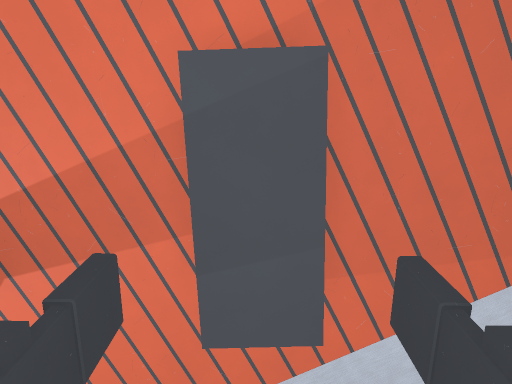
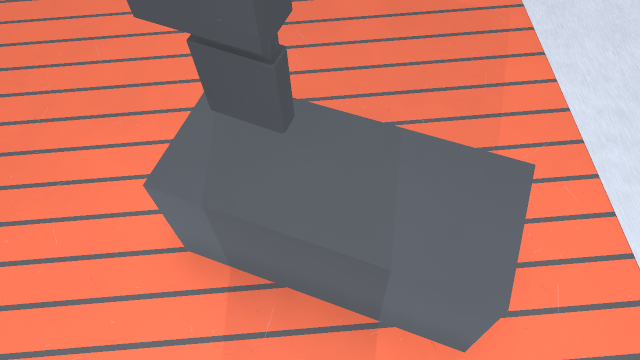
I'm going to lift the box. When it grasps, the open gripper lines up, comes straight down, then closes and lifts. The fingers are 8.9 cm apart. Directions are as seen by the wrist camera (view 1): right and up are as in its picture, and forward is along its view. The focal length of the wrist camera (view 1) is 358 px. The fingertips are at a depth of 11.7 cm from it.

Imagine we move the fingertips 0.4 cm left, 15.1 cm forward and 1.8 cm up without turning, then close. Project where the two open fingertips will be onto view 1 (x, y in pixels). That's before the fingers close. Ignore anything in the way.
(191, 209) and (310, 210)

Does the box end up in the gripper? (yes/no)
no

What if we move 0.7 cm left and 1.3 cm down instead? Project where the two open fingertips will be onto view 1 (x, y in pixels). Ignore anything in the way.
(100, 327) and (372, 329)

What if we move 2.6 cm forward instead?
(145, 271) and (368, 273)

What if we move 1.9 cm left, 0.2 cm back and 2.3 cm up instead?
(61, 218) and (337, 220)
